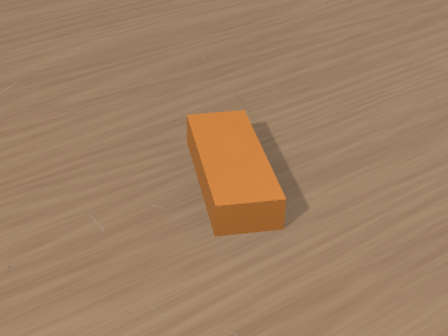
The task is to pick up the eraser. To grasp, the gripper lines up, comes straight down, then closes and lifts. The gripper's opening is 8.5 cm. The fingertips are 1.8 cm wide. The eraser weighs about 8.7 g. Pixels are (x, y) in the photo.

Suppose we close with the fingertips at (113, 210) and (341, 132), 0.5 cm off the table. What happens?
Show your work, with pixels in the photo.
Way in: clear.
The fingers overlap it by 0.6 cm from their tips.
Width at the pads: 2.7 cm
Once gripped, the pads press on it head-on.
Weight: about 8.7 g
Center of mass: (231, 167), 0.0 cm horizontally from the middle of where it's gripped
The pads can hold that.
Answer: It's held firmly, and lifts cleanly.
